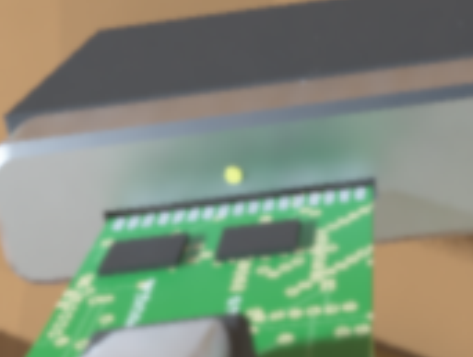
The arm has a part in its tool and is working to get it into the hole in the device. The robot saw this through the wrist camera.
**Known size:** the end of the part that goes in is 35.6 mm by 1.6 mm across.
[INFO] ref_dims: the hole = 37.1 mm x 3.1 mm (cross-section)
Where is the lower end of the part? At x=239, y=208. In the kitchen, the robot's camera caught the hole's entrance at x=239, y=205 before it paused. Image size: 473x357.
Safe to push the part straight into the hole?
Yes. It's lined up and straight, so push it straight in.
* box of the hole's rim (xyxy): [102, 176, 378, 232]
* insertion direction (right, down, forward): [0.02, -0.33, 0.95]
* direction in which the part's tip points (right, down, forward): [0.02, -0.33, 0.94]
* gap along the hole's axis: 1.4 mm
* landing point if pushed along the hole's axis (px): x=241, y=204
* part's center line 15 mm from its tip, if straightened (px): x=225, y=256
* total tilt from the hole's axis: 0°
